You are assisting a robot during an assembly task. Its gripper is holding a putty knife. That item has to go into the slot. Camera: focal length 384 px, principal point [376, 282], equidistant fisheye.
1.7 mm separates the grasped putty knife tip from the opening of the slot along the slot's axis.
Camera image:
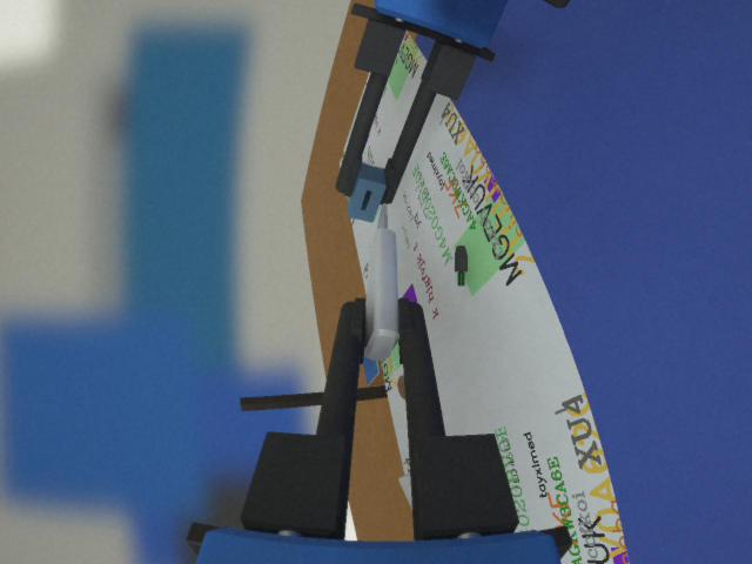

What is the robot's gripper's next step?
Swing the putty knife's rear end 3° right, pivoting on its leading end. Shift the putty knife 10.5 mm left and 4.4 mm towards the camera. Then guide it straight in.
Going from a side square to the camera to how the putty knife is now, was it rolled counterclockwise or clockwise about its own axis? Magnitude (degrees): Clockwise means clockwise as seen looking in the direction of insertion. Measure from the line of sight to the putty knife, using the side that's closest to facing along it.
clockwise, 17°
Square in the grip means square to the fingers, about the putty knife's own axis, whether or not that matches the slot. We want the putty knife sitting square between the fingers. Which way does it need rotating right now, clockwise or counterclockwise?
It needs rotating counterclockwise, by 17°.
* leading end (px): [382, 207]
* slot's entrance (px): [366, 201]
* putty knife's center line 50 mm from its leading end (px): [382, 253]
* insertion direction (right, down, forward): [-0.03, -0.67, 0.74]
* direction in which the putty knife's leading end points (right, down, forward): [0.02, -0.67, 0.75]
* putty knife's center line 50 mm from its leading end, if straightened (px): [386, 253]
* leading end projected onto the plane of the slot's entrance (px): [382, 206]
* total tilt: 3°
